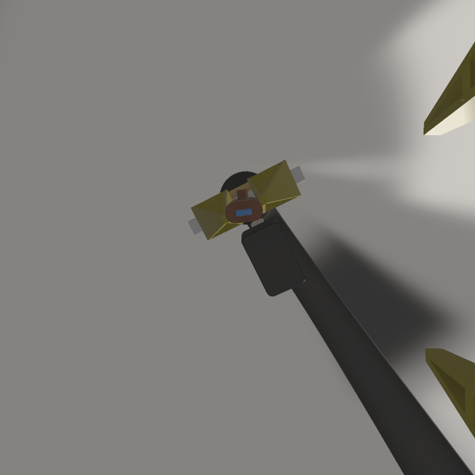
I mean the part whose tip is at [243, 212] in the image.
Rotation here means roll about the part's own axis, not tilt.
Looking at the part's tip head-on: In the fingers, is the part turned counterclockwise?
no
